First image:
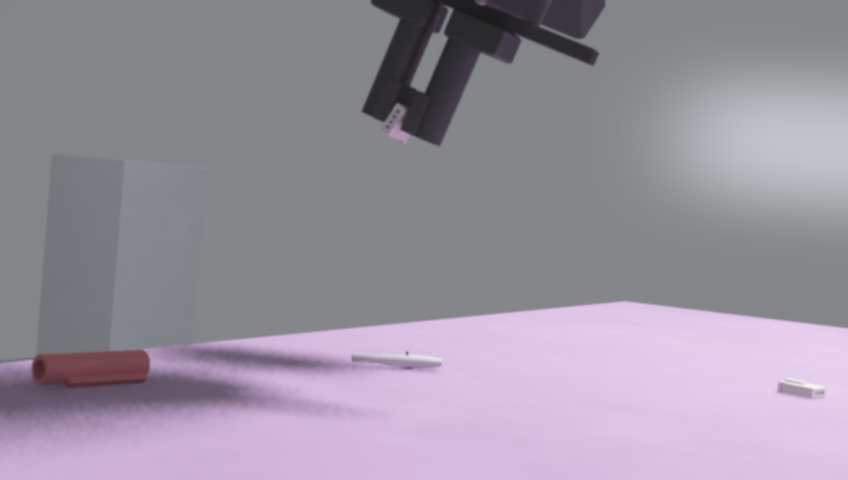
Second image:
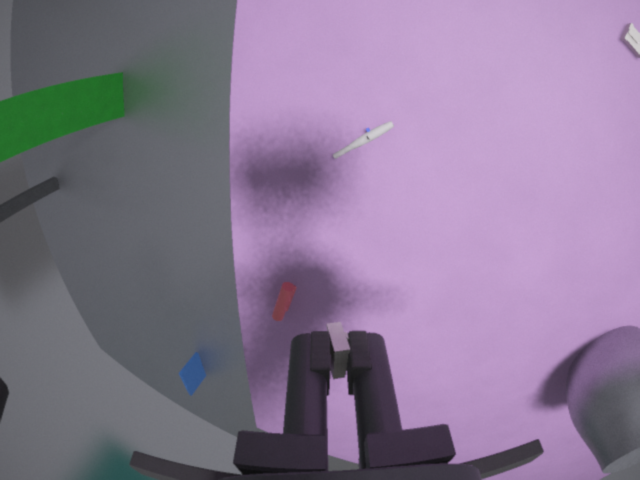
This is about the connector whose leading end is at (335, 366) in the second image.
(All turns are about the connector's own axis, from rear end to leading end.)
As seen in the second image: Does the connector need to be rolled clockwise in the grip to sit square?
yes

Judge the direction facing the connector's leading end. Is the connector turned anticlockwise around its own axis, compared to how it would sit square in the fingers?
no

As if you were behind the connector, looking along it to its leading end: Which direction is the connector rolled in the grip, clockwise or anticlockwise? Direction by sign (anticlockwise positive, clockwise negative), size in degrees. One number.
10
